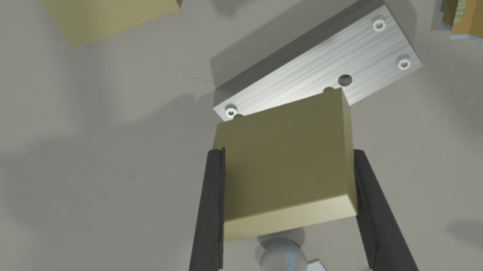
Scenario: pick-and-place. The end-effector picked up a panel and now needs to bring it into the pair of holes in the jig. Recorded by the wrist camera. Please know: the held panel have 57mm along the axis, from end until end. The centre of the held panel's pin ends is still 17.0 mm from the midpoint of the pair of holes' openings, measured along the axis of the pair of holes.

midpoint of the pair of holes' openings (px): (306, 102)
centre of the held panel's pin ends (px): (282, 104)
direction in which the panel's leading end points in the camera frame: [0.11, -0.63, 0.77]
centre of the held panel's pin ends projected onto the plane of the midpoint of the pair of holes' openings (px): (281, 81)
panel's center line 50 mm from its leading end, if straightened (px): (288, 196)
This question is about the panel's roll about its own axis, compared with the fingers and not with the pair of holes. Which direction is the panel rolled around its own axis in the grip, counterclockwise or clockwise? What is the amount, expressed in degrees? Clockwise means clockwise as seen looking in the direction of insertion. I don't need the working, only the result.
counterclockwise, 25°
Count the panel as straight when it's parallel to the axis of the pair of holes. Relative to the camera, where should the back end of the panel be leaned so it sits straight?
Toward the camera
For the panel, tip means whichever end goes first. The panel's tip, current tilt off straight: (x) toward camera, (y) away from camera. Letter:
x
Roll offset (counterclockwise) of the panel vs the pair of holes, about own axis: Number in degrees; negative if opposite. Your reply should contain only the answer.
-11
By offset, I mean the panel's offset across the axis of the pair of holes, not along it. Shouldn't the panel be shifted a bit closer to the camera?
No
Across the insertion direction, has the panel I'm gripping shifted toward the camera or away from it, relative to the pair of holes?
It has shifted toward the camera.
